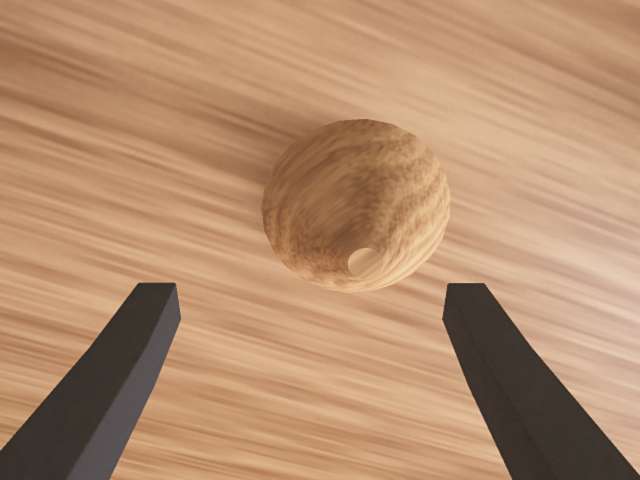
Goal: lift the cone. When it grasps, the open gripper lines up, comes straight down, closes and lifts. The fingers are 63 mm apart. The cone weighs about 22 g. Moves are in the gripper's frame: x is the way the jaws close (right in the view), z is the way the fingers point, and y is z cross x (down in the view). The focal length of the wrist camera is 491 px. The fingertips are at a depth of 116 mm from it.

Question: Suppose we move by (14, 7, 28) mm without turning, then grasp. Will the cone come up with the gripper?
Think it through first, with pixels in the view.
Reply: Open fingertips: (252, 267) and (464, 268)
Their height above the table: 19 mm
Way in: clear.
The fingers overlap it by 13 mm from their tips.
They meet a corner or a slope.
That's too steep for friction to hold.
Answer: No.
